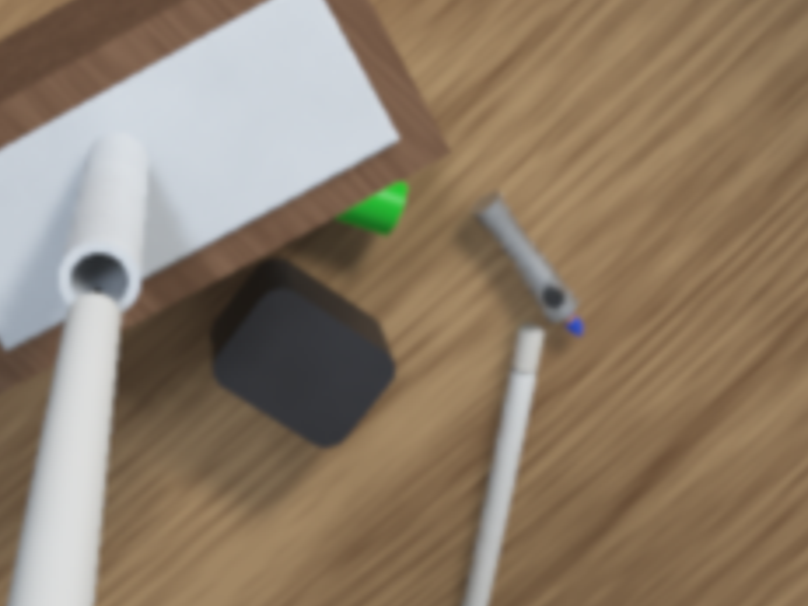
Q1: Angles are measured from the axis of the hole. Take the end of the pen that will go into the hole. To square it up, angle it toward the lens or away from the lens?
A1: Toward the lens
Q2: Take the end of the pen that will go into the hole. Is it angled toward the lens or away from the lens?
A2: Away from the lens
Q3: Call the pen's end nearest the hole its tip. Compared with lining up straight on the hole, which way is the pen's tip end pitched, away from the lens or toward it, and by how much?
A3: Away from the lens, 2°
